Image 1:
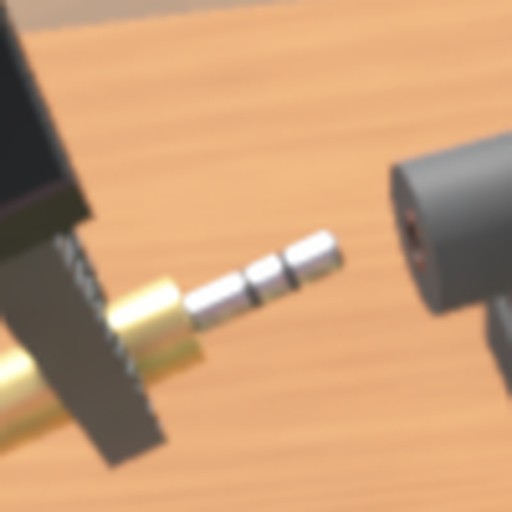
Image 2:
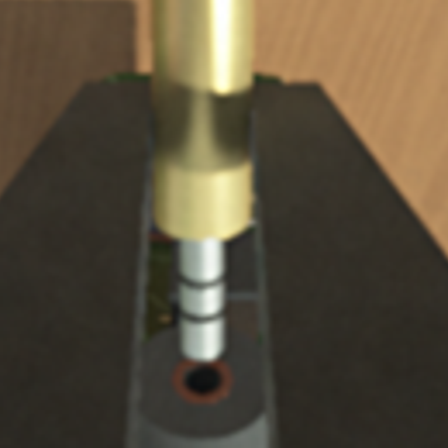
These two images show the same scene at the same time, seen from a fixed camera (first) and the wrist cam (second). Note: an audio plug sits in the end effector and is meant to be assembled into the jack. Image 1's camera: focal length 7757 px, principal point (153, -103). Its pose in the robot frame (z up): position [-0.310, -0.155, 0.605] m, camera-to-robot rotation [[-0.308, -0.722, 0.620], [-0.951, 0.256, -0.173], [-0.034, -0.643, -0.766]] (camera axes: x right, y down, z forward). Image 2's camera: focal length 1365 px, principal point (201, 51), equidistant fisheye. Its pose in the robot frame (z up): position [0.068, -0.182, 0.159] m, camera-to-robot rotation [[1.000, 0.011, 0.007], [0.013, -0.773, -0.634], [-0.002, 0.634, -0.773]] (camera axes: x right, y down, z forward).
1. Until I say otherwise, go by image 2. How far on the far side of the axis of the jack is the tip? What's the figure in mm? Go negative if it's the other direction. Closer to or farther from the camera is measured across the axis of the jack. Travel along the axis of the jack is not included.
-2.0

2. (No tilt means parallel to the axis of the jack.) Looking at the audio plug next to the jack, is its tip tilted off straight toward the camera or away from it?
Its tip is tilted off toward the camera.

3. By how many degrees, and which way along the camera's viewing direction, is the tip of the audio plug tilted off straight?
15° toward the camera

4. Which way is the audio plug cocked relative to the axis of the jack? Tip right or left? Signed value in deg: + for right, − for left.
1
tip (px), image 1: (339, 248)
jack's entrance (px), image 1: (414, 240)
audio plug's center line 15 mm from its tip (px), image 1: (178, 323)
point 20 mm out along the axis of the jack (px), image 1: (190, 303)
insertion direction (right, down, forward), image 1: [0.95, -0.26, 0.17]
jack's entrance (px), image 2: (202, 379)
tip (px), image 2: (201, 351)
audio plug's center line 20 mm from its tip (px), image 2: (201, 150)
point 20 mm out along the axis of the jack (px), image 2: (205, 231)
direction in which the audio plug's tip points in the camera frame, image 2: [0.00, 0.91, 0.41]
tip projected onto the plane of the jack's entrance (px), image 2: (200, 396)
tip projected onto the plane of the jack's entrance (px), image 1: (415, 227)

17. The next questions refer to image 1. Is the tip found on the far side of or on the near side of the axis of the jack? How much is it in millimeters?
1.7 mm to the near side

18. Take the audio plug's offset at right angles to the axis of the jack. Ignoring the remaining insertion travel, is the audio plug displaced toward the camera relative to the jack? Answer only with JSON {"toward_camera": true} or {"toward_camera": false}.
{"toward_camera": true}
